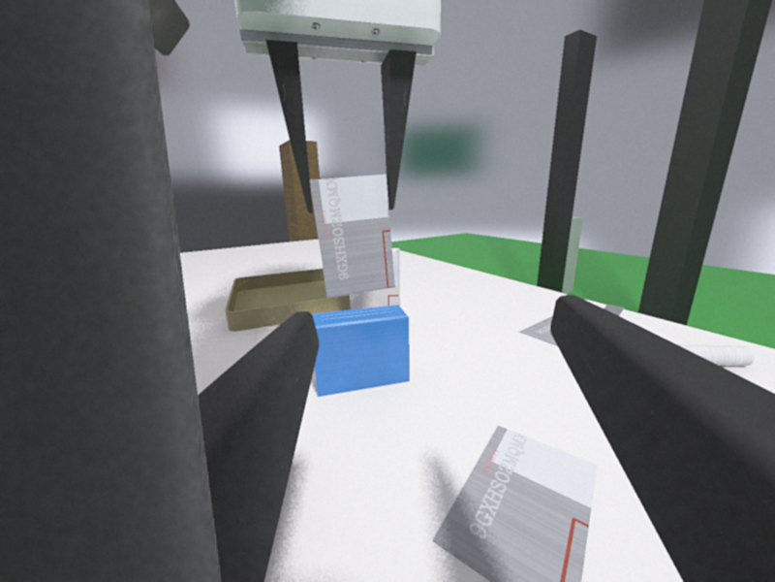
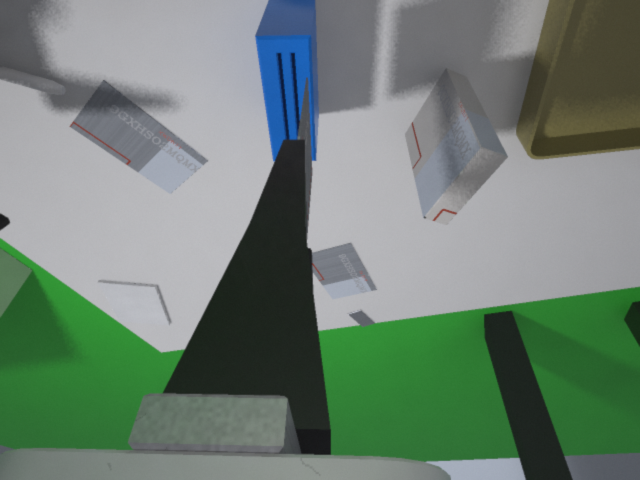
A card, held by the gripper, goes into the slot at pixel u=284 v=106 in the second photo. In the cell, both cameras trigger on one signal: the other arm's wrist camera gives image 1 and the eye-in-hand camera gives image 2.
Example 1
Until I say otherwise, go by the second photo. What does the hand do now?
Swing the card's tail end 3° away from the viewer, pivoting on its leading end. Move the card 14.8 mm to the left and 3.1 mm toward the viewer. Then slide it straight in.
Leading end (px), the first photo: (361, 292)
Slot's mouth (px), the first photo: (358, 315)
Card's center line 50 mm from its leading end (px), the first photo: (354, 228)
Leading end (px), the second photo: (309, 129)
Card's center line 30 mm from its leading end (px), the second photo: (306, 161)
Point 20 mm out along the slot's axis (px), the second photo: (280, 126)
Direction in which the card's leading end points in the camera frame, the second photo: [0.03, -0.70, 0.71]
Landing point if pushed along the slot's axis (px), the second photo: (310, 116)
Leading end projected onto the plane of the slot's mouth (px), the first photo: (362, 308)
